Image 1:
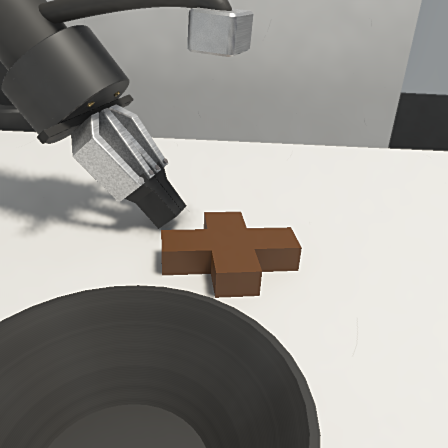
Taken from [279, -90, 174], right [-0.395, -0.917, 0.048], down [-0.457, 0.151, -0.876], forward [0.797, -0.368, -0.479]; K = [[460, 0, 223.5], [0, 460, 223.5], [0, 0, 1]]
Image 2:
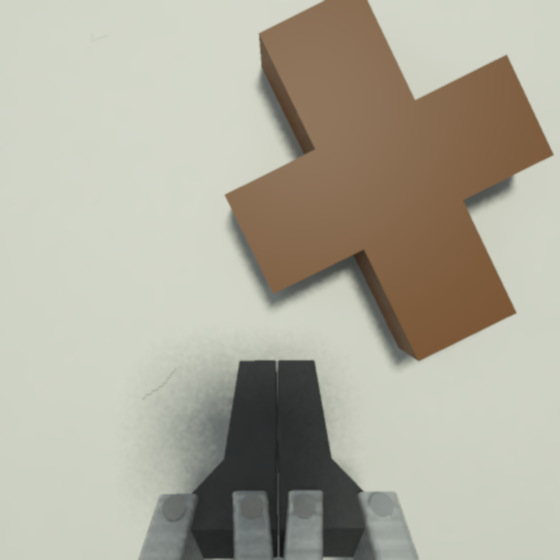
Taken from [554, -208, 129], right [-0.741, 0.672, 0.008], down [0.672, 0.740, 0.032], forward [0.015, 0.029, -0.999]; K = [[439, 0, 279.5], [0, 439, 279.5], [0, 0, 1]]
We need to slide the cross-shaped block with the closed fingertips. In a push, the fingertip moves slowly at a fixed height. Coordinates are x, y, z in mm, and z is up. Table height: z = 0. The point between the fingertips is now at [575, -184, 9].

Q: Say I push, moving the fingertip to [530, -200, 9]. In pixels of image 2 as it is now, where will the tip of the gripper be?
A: [361, 227]

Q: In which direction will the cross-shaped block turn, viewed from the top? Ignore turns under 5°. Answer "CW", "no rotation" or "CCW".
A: no rotation

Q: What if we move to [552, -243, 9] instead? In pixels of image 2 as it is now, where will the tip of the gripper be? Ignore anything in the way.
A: [194, 163]

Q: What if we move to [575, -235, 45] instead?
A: [95, 234]
